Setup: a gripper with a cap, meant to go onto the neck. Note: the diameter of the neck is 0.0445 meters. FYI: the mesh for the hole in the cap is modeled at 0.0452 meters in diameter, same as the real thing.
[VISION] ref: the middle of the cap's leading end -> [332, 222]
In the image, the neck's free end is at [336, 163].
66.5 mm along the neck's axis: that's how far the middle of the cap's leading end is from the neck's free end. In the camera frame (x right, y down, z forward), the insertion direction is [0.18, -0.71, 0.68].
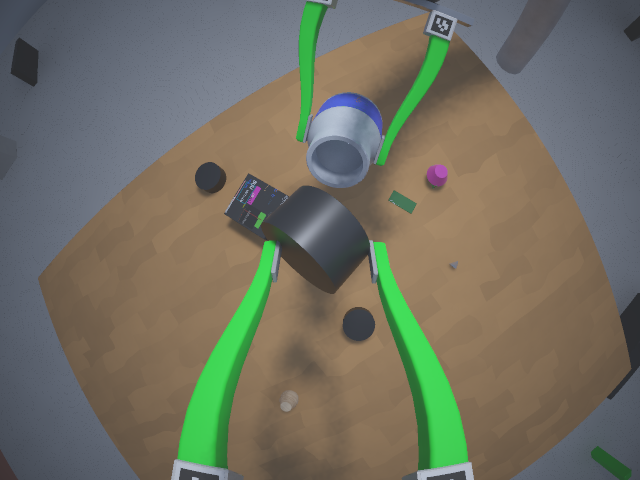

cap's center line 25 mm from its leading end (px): [299, 257]
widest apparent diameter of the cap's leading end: 96 px
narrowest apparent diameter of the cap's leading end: 36 px
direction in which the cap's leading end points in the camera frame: [0.65, -0.69, 0.32]
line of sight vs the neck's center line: 33°
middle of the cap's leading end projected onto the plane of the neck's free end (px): [349, 157]
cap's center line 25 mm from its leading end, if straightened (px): [322, 259]
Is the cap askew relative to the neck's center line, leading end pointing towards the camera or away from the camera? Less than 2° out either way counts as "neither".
towards
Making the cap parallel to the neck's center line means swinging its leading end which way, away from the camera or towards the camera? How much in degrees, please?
away, 23°
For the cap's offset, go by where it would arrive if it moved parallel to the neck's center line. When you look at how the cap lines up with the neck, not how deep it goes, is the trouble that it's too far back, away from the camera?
No
